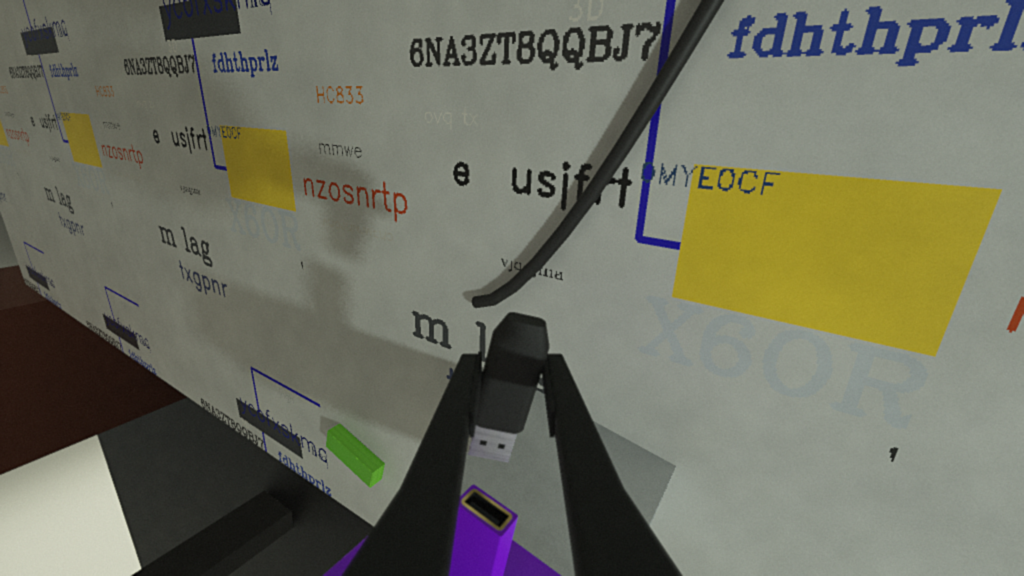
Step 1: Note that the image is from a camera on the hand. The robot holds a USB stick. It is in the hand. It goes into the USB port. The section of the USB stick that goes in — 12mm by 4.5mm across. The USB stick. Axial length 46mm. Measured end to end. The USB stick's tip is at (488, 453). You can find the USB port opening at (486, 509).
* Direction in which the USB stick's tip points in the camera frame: [-0.23, 0.88, 0.41]

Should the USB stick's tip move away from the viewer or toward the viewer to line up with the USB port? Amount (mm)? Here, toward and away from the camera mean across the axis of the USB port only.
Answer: 12 mm toward

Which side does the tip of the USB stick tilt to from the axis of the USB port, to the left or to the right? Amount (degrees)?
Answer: 3.6° left

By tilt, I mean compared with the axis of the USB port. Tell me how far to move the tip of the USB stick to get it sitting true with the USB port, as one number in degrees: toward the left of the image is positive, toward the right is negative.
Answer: -3.6°
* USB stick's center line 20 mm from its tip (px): (503, 399)
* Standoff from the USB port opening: 8 mm
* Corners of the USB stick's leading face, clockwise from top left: (469, 444), (508, 451), (508, 463), (467, 455)

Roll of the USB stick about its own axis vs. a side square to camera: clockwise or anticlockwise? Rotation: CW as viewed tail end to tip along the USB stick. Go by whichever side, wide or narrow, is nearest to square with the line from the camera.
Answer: Anticlockwise

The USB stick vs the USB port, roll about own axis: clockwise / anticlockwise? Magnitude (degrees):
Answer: 32.7° anticlockwise

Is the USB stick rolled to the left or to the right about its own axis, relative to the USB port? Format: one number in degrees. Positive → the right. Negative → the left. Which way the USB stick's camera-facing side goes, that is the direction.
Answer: 32.7
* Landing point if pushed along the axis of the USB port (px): (484, 473)

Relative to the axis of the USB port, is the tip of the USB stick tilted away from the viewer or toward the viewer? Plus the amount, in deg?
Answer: 1.0° toward

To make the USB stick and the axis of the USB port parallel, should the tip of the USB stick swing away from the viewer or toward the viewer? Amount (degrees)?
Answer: 1.0° away
